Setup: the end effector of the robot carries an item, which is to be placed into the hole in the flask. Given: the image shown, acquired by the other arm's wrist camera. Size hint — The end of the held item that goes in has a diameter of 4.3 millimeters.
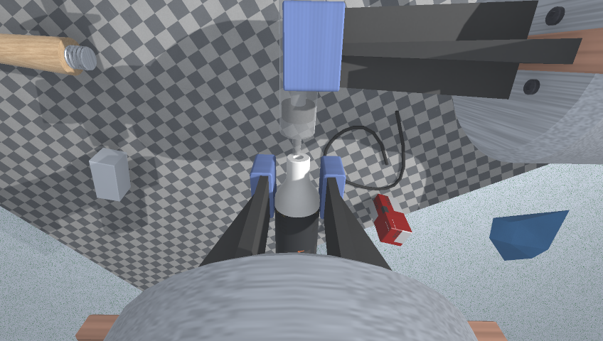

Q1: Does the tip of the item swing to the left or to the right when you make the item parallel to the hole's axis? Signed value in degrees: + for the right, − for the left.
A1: +1
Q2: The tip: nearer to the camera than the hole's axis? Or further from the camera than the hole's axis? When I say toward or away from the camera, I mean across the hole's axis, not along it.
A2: further
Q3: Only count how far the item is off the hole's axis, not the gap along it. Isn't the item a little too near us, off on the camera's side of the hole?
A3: No
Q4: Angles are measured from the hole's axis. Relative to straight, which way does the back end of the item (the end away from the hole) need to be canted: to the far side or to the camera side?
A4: Far side
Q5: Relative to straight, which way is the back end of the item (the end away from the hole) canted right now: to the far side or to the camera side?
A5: Camera side
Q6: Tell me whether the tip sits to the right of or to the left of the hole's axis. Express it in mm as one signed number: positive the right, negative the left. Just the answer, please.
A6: -1.0
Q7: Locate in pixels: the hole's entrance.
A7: (298, 157)
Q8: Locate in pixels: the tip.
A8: (296, 153)
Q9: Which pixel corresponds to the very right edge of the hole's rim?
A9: (303, 157)
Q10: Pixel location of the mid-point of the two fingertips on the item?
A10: (286, 50)
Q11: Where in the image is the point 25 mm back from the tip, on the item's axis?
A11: (298, 102)
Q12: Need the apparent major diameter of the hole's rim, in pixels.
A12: 10 px
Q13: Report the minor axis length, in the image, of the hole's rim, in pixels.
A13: 4 px
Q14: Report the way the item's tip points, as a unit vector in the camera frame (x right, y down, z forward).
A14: [-0.04, 0.81, 0.59]
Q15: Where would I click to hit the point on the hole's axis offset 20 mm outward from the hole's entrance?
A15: (299, 114)
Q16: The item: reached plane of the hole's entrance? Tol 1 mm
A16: yes
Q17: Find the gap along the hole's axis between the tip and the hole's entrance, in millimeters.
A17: 0.4 mm
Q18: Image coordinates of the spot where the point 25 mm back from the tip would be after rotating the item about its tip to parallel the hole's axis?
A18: (297, 99)
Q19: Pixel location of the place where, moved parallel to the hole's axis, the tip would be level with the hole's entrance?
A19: (296, 154)
